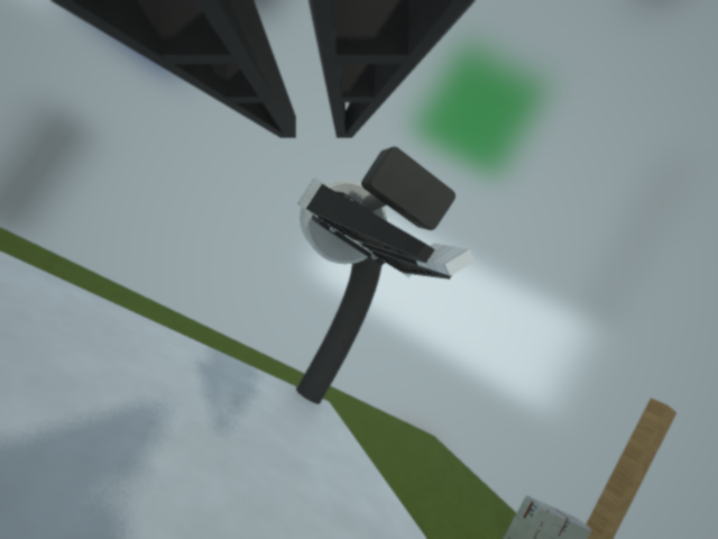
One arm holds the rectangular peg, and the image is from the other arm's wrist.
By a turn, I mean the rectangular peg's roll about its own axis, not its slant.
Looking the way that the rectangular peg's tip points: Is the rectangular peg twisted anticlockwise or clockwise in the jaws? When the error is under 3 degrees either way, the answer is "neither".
Anticlockwise
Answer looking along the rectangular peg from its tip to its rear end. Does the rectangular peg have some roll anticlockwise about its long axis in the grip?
No
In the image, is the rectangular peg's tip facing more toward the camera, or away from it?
Toward
